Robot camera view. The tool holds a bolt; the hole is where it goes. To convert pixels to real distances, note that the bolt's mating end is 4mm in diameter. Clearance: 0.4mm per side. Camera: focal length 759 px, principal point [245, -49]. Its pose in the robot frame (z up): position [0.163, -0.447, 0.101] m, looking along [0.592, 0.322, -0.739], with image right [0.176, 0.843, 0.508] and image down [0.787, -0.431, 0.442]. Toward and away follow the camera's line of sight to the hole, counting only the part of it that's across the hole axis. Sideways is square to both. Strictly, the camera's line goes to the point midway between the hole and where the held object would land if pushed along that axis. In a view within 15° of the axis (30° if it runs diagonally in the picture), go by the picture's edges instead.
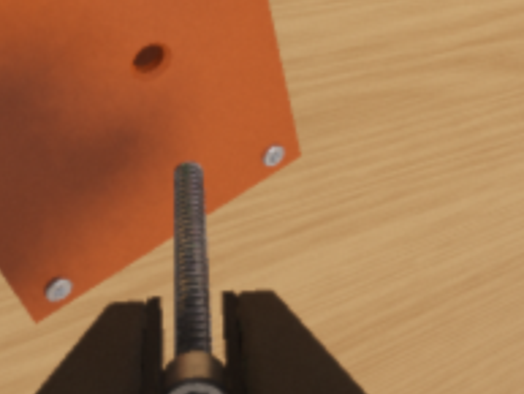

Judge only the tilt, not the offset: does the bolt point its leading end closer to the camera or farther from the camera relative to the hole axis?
farther
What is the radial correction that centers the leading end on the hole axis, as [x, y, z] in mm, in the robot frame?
[-7.8, 3.1, 0.0]
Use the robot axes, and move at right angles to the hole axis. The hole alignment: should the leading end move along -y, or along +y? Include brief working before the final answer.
Move right ≈ 4.5 mm, along [-0.19, 0.98, 0.00]
Move farther from the camera ≈ -7.1 mm, along [0.98, 0.19, 0.00]
y: 4.5 × 0.98 + -7.1 × 0.19 = 3.1 mm
Answer: +y
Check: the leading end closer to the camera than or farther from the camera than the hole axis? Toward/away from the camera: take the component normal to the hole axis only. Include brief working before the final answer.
Leading end at [188, 171], hole at [151, 62]
Gap along the axis ≈ 13.6 mm
Pushed straight in, it lands at [146, 110]
Its miss has a component of 35.4 px farther from the camera
Scale that way ≈ 5.0 px/mm
Offset = 35.4 / 5.0 = 7.1 mm
Answer: farther
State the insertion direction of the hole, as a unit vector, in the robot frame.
[0.00, 0.00, -1.00]
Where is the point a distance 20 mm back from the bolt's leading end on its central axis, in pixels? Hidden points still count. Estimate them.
[192, 298]
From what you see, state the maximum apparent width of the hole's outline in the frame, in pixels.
34
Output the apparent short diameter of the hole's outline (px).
24
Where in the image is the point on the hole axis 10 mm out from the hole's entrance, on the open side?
[183, 104]
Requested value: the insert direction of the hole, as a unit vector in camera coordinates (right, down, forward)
[-0.51, -0.44, 0.74]
